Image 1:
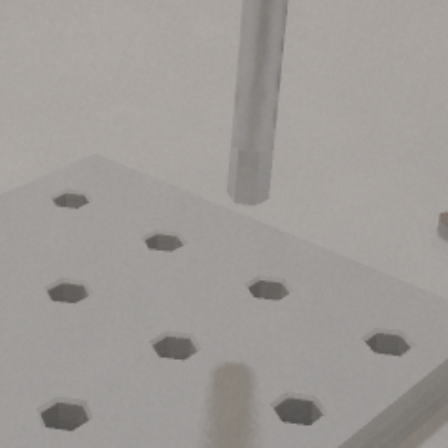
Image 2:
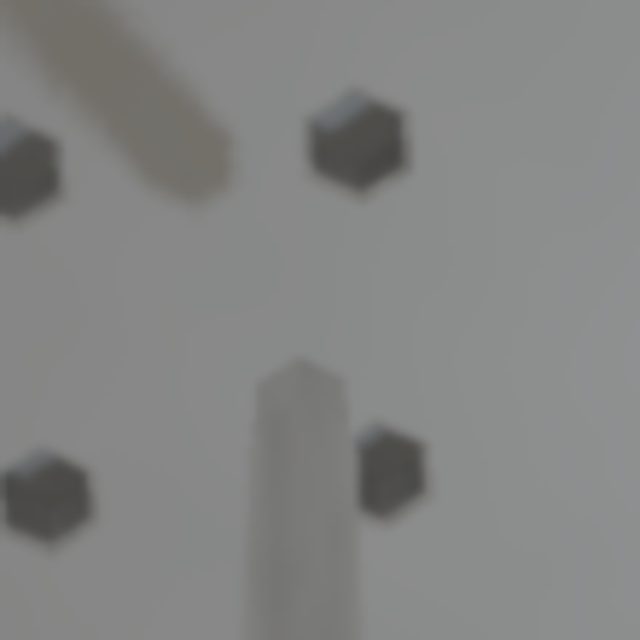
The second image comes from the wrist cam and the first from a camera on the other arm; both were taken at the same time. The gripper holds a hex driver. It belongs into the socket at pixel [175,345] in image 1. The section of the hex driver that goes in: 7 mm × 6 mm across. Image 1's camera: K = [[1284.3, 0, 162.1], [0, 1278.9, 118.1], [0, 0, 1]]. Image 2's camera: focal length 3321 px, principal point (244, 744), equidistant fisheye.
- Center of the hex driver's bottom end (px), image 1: (247, 197)
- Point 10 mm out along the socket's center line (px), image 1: (177, 294)
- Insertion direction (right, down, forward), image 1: [-0.03, 0.92, 0.40]
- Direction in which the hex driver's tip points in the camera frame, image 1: [-0.05, 0.91, 0.42]
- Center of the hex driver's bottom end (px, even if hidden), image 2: (302, 403)
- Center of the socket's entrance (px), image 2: (357, 145)
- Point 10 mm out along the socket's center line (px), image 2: (364, 182)
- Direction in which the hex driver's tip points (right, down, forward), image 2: [0.02, -0.44, 0.90]
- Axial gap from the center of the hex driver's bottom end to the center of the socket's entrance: 26 mm
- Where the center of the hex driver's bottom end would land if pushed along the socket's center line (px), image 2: (292, 284)
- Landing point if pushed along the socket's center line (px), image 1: (239, 333)
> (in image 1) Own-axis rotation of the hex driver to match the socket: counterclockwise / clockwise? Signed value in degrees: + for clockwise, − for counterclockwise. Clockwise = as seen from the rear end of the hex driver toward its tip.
-1
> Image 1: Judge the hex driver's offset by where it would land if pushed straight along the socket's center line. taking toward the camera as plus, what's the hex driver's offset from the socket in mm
-5 mm
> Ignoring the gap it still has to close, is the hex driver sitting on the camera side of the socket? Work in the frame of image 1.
No
